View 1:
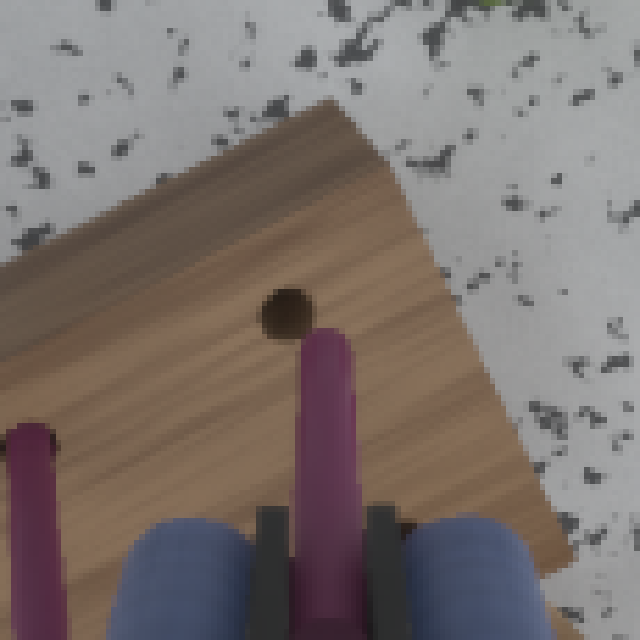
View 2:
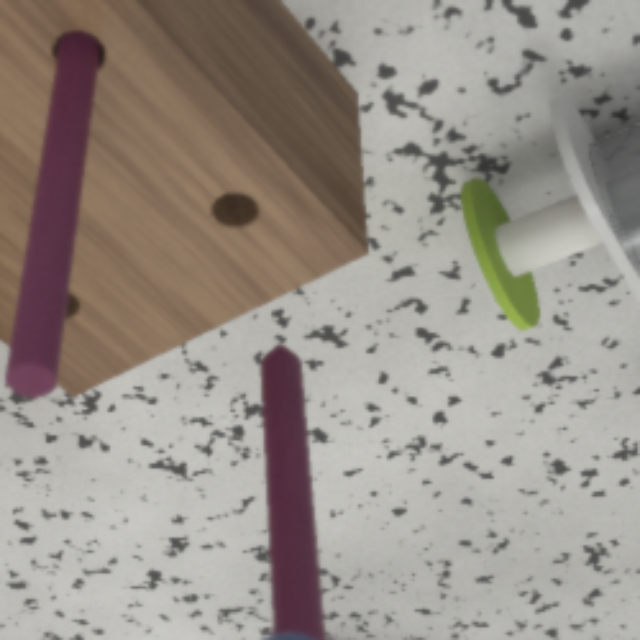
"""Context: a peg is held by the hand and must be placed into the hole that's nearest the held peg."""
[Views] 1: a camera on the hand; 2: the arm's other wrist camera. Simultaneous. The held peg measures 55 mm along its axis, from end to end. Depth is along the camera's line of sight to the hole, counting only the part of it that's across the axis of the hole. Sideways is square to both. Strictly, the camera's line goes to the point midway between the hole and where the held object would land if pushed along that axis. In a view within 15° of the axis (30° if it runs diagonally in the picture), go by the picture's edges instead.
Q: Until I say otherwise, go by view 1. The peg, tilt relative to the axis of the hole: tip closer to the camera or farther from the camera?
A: farther
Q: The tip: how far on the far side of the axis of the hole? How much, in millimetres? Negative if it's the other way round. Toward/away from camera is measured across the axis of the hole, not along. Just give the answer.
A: -5
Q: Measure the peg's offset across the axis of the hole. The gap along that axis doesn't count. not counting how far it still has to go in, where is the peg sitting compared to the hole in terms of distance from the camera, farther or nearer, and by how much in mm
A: nearer, 5 mm
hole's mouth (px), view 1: (288, 316)
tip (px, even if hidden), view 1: (325, 344)
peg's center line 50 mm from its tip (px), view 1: (328, 609)
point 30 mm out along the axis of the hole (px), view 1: (350, 444)
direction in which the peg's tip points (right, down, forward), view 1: [0.02, -0.26, 0.97]
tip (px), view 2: (279, 350)
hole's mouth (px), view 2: (234, 211)
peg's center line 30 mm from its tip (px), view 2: (295, 574)
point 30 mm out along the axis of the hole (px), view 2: (229, 424)
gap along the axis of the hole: 22 mm
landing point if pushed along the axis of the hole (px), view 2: (279, 202)
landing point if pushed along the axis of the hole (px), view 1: (282, 263)
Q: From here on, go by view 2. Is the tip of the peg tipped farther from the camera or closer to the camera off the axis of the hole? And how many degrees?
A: farther, 10.5°
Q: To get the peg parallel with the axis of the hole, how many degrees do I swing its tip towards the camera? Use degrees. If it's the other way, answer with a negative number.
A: 10.5
